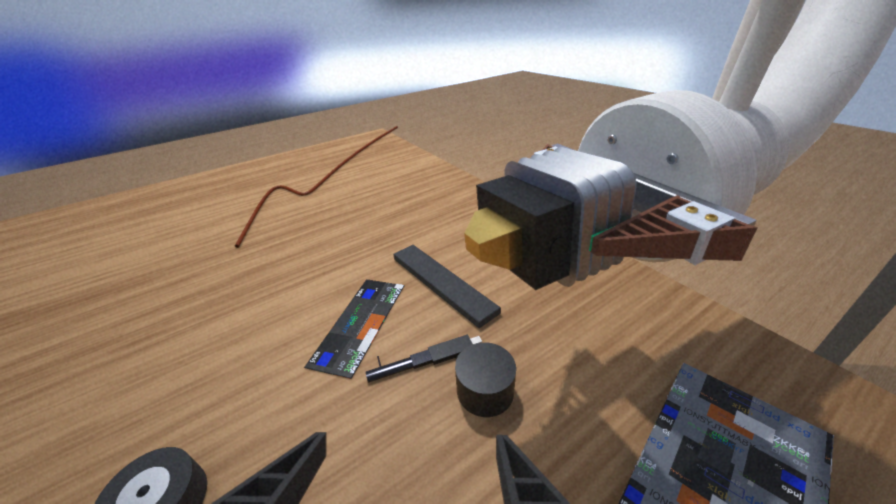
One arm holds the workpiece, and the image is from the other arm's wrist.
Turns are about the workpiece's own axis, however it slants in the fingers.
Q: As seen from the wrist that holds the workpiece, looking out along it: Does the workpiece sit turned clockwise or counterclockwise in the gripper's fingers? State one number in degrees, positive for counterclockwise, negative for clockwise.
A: -4.9
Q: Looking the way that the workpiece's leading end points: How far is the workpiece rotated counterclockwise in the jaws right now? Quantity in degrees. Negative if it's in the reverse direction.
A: -4.9
